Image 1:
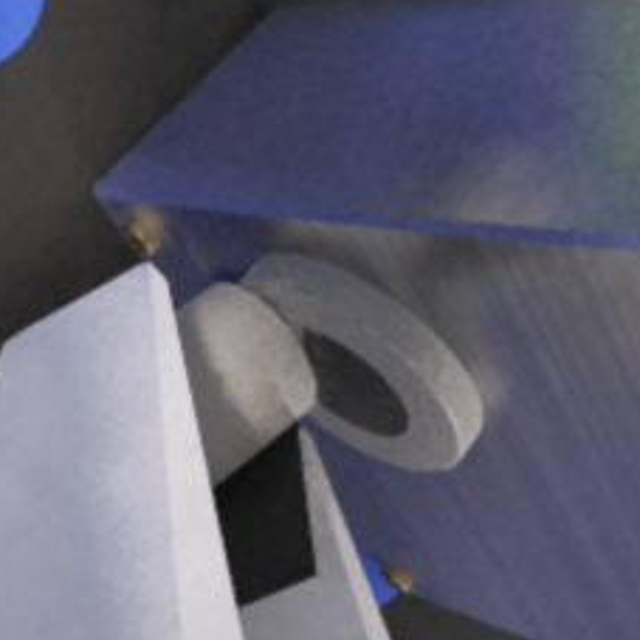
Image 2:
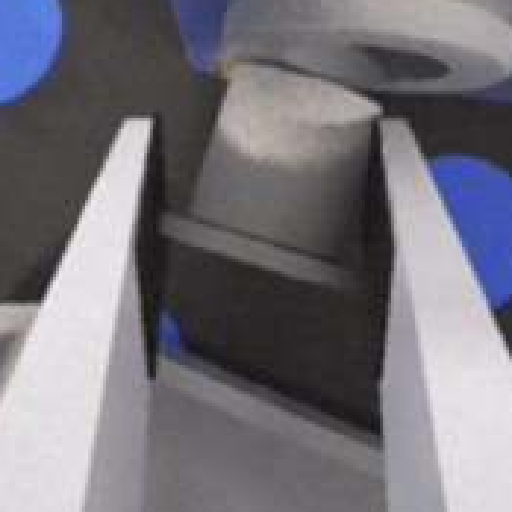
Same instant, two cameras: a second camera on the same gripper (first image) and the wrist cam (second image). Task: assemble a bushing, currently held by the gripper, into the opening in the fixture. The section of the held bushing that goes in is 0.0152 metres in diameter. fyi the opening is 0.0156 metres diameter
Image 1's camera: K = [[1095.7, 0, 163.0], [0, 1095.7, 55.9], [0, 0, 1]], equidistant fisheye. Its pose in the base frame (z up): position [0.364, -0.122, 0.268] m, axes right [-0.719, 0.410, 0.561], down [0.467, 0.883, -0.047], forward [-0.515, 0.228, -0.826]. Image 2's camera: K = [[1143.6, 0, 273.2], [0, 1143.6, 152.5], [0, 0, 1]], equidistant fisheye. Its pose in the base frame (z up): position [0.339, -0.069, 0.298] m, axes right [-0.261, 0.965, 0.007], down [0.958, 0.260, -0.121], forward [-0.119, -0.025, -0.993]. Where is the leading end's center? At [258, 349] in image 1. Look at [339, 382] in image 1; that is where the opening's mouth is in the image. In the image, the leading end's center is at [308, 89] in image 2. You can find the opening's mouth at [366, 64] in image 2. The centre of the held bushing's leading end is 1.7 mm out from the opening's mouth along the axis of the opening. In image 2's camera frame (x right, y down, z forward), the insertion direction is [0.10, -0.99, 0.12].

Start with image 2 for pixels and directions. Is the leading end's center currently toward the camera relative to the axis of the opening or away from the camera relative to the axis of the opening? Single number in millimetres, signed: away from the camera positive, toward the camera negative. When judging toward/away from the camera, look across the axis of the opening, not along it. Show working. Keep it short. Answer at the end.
Image 2: leading end at [308, 89], opening at [366, 64]
Image 1: leading end at [258, 349], opening at [339, 382]
Let g be the gap along the axis, d the offset away from image 2's camera, and s the offset to the right in image 2
s ≈ -5.3 mm
In image 2 it looks 3.0 mm out along the axis: 0.98 g + 0.2 d + 0.01 s = 3.0
In image 1 it looks -8.1 mm across the axis (right is positive): -0.62 d + 0.79 s = -8.1
Solving: g = 1.8 mm, d = 6.3 mm
So: +6.3
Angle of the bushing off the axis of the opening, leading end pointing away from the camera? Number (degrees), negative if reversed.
-1
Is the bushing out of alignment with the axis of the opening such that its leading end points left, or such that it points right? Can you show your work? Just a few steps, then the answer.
Leading end at [308, 89]
10 mm back along its center line: [278, 187]
If it were straight, that would be at [298, 191]
The difference has a component of 21.3 px left
At about 10.37 px/mm, that's 21.3 / 10.37 = 2.1 mm
Its back end leans asin(2.1 / 10) = 12° that way, so its leading end points right
So: Right
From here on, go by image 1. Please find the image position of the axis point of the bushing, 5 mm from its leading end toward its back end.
[220, 378]
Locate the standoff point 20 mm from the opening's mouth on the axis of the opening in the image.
[204, 545]
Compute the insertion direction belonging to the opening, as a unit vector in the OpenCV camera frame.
[0.64, -0.61, 0.47]
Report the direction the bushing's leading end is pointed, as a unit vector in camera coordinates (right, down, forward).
[0.75, -0.43, 0.50]
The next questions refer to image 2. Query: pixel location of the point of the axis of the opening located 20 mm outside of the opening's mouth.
[346, 281]
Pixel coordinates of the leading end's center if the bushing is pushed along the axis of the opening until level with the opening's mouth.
[310, 72]
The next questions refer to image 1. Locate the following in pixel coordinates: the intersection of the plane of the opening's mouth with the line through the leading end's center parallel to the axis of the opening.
[269, 336]
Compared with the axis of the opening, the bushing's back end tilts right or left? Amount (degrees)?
10 degrees left
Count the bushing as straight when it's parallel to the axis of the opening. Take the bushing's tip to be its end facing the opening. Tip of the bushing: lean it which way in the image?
Left
